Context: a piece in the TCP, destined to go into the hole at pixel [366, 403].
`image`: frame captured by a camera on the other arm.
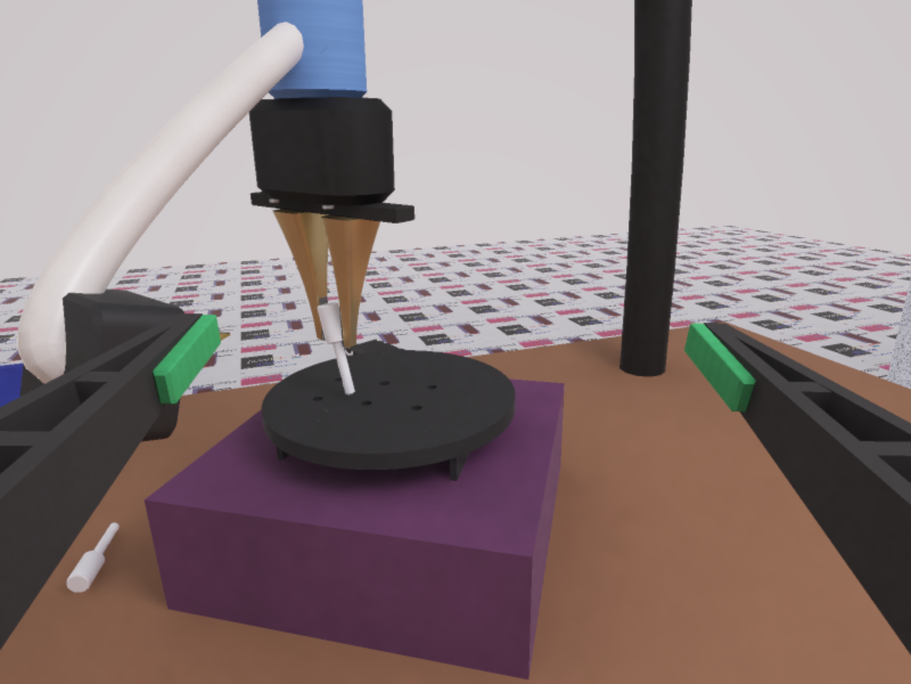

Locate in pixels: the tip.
x=350, y=393

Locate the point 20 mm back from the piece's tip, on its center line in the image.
x=340, y=354

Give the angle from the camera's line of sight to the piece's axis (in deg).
76

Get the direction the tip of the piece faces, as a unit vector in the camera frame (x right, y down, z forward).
[0.21, 0.96, 0.20]

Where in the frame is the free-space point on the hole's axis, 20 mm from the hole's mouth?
x=363, y=363

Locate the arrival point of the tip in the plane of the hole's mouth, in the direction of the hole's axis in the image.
x=350, y=398

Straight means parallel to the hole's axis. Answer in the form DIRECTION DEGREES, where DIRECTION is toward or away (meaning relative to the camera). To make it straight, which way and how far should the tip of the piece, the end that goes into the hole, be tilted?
away 9

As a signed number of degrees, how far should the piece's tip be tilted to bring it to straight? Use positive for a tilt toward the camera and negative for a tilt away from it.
-9°

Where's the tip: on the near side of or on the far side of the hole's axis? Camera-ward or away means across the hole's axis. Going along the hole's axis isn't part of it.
far side

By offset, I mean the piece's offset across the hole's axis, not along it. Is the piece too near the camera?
No
